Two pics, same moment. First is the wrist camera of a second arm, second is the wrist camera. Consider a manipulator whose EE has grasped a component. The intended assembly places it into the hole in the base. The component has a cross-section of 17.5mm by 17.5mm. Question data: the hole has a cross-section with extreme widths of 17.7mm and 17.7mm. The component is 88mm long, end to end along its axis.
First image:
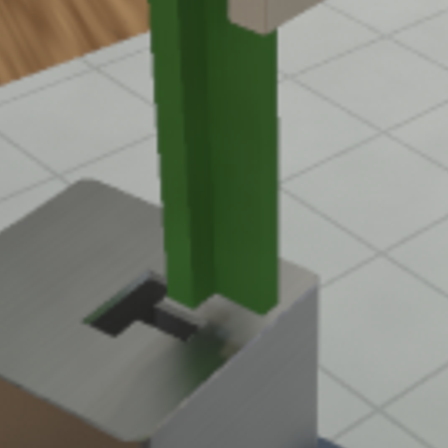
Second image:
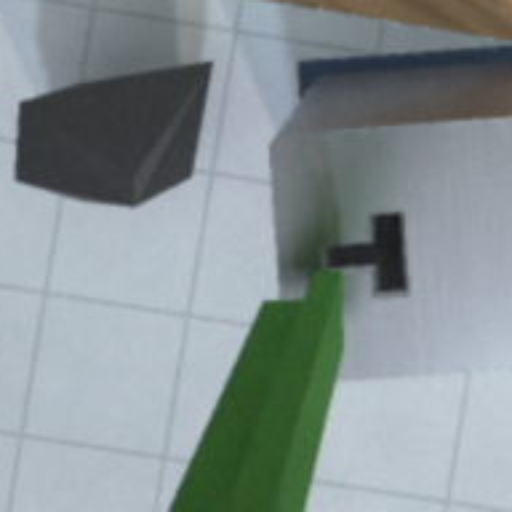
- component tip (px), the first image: (234, 292)
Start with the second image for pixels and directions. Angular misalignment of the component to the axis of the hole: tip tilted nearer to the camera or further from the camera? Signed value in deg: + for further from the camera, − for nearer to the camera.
0
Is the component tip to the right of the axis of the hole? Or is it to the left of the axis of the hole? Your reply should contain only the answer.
left
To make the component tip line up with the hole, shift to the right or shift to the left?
right
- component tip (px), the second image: (303, 310)
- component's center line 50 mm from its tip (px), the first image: (227, 59)
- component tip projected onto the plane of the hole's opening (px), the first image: (235, 317)
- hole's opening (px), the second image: (364, 257)
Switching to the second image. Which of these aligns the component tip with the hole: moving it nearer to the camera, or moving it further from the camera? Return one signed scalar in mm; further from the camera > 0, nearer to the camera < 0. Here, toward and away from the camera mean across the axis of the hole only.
-11.7
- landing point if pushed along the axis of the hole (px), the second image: (308, 294)
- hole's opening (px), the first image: (155, 313)
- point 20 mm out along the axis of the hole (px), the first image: (148, 228)
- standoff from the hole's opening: 6.2 mm
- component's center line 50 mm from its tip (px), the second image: (236, 500)
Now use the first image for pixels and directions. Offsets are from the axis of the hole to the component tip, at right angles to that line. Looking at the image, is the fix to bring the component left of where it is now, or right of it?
The fix is to bring it left.
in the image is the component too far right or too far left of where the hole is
too far right
